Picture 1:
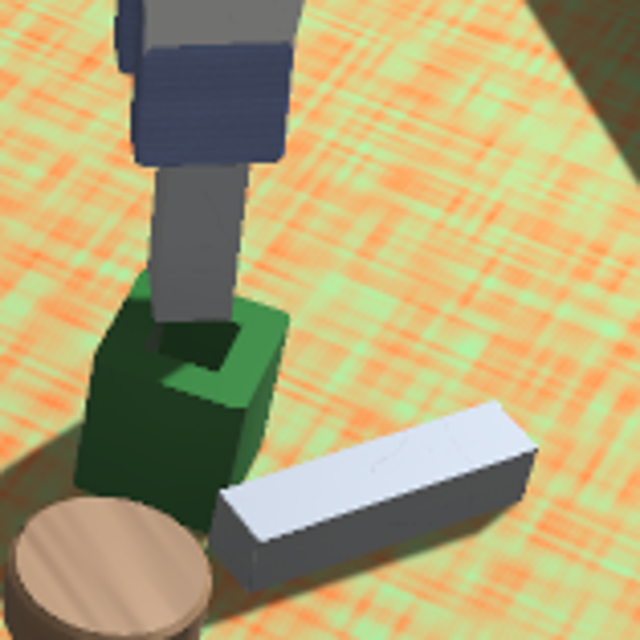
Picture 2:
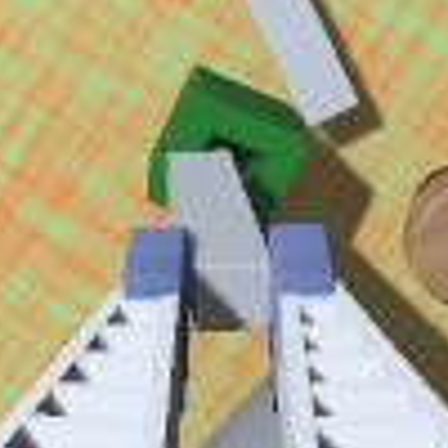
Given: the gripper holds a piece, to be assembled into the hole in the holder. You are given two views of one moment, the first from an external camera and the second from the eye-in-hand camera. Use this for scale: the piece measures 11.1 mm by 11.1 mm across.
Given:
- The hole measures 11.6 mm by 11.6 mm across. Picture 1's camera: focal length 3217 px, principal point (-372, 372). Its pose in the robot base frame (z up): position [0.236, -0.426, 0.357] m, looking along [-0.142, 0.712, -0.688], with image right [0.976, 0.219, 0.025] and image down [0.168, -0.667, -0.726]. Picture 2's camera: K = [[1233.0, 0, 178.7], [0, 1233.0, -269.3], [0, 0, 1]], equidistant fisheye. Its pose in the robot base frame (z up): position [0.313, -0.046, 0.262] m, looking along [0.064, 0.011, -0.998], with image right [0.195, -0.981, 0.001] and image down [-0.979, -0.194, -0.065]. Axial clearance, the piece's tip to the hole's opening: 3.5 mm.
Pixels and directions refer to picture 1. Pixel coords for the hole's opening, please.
(193, 336)
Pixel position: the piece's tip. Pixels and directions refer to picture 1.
(188, 294)
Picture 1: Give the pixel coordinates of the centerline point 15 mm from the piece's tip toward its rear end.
(196, 223)
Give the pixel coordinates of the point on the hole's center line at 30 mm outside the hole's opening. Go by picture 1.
(224, 179)
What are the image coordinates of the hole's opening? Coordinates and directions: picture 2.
(227, 170)
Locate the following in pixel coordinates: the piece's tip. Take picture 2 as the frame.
(198, 179)
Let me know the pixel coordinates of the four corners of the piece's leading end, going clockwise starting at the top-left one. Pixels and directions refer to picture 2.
(167, 152), (228, 150), (228, 205), (168, 208)
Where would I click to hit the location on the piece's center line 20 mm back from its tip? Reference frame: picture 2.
(211, 221)
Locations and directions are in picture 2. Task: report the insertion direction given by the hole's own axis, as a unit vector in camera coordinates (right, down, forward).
[0.00, 0.07, 1.00]
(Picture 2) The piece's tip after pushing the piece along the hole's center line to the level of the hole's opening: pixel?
(198, 173)
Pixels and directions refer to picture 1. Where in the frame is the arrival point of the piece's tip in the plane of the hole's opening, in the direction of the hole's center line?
(185, 311)
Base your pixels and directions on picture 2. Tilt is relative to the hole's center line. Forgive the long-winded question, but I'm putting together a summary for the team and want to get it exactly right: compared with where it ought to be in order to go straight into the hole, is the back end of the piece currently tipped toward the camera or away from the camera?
Away
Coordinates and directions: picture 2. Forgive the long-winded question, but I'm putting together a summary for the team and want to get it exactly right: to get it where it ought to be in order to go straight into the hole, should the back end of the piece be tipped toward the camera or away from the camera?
Toward
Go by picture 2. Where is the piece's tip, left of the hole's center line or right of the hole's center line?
Left
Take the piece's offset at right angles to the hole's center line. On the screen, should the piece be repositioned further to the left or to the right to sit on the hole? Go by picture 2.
It should be repositioned further to the right.
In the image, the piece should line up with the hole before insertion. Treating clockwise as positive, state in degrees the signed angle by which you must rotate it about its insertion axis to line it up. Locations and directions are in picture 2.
+25°
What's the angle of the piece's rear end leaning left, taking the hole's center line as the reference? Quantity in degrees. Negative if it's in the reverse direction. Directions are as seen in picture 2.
-5
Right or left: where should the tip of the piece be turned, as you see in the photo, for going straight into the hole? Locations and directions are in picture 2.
right
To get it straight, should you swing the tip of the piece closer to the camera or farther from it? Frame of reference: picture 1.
closer
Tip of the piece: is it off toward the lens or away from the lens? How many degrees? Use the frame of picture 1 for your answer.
Away from the lens, 6°
